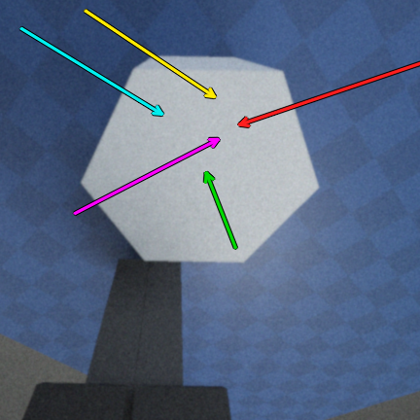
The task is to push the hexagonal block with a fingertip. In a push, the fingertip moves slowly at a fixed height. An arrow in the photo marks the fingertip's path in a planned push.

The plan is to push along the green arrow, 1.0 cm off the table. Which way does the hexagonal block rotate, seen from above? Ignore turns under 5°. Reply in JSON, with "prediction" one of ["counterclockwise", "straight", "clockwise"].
{"prediction": "straight"}
